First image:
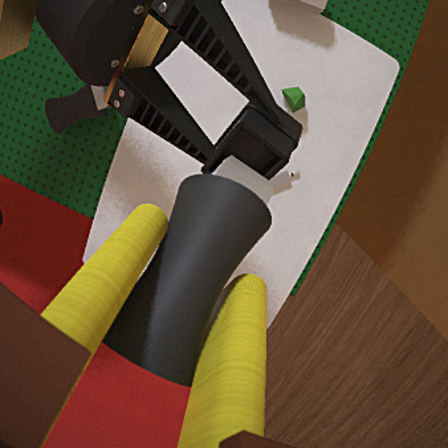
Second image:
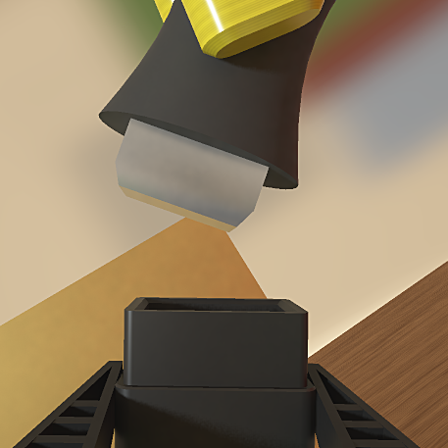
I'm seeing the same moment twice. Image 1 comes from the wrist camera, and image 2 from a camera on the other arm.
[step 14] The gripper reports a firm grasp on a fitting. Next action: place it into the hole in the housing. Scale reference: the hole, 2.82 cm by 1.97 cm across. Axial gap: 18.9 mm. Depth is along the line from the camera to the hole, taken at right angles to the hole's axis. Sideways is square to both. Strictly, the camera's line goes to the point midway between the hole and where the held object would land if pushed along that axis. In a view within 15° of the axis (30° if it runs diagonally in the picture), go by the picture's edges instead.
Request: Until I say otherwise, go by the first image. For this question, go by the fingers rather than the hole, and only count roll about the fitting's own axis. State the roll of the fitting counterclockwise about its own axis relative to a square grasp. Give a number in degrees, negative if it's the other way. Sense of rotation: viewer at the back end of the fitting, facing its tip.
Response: -1
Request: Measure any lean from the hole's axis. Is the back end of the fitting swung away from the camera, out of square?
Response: Yes
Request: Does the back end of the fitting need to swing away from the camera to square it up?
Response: No
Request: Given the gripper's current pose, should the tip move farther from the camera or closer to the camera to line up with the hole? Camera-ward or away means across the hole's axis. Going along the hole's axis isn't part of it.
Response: Farther
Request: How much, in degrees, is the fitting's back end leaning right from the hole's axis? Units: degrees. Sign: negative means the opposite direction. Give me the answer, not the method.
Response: 0
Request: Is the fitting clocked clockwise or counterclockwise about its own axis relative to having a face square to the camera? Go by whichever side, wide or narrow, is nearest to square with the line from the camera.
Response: Clockwise
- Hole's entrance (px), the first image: (242, 165)
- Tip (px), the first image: (237, 181)
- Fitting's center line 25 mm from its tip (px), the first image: (205, 239)
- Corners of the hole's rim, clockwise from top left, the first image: (242, 129), (280, 160), (242, 197), (207, 170)
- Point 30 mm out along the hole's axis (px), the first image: (216, 212)
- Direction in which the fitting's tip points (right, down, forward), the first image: [0.42, -0.77, 0.48]
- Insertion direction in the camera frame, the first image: [0.31, -0.59, 0.74]
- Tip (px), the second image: (177, 210)
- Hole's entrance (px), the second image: (214, 304)
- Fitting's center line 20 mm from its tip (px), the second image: (210, 118)
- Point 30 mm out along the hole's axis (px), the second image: (216, 156)
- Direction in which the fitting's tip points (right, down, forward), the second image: [-0.33, 0.94, -0.05]
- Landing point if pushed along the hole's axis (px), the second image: (176, 303)
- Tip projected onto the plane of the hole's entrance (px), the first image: (251, 154)
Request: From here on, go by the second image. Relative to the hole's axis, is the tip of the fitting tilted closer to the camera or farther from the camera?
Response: Closer
